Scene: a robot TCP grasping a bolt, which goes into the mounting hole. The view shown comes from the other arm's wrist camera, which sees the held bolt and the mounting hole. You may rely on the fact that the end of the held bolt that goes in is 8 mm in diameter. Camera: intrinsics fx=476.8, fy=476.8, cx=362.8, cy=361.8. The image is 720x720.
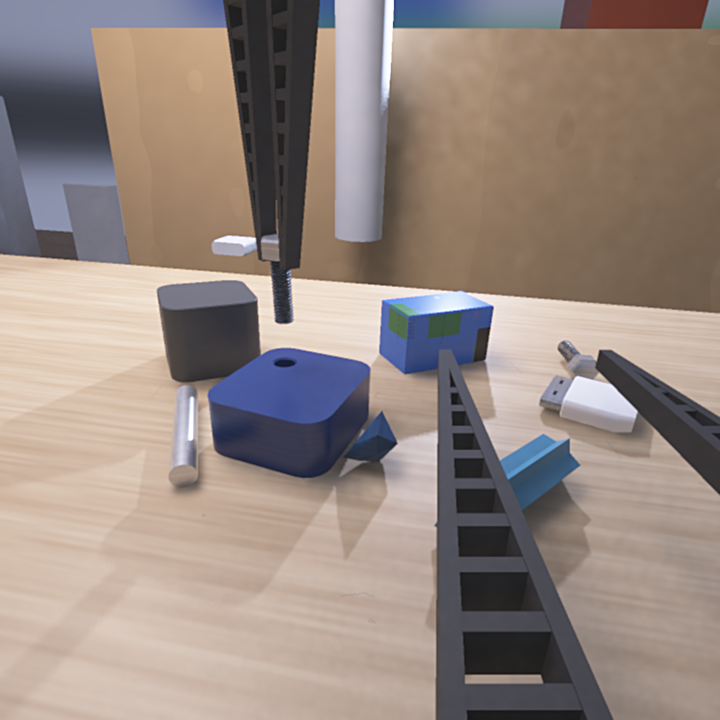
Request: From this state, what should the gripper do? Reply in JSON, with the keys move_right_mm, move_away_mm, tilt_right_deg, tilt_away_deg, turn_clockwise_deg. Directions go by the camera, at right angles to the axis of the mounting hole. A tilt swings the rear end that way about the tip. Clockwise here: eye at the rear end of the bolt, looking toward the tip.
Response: {"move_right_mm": -0.4, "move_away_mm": 0.0, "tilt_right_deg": 2, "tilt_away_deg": 1, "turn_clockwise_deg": 0}
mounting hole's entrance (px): (284, 362)
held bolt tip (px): (284, 321)
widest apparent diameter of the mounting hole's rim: 22 px
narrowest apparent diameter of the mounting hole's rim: 9 px
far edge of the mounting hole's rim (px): (284, 357)
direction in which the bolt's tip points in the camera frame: [-0.01, 0.90, 0.44]
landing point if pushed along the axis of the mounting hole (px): (285, 362)
